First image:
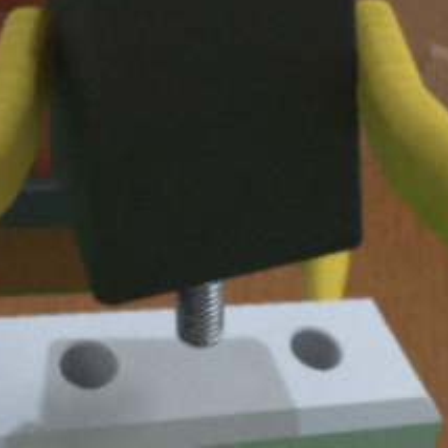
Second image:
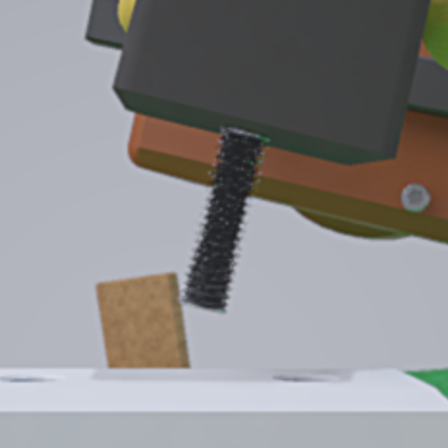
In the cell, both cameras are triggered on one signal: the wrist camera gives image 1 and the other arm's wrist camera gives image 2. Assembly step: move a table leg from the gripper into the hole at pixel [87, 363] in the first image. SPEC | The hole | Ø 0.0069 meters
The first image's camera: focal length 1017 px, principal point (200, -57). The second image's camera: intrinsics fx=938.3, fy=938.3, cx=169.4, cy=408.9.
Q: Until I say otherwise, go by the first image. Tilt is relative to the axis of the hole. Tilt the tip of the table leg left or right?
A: Left
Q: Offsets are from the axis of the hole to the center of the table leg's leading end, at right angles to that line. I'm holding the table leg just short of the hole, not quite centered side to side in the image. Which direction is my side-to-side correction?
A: Leftward.
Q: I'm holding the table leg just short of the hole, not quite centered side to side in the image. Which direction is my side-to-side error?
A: Rightward.
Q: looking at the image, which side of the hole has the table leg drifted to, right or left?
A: right
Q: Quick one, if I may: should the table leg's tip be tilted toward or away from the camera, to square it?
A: Toward
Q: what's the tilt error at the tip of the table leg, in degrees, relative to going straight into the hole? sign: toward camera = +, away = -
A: -2.2°
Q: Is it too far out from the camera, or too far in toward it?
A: Too far out from the camera, 2 mm.
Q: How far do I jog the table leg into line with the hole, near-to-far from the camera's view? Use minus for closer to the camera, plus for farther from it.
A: -2 mm
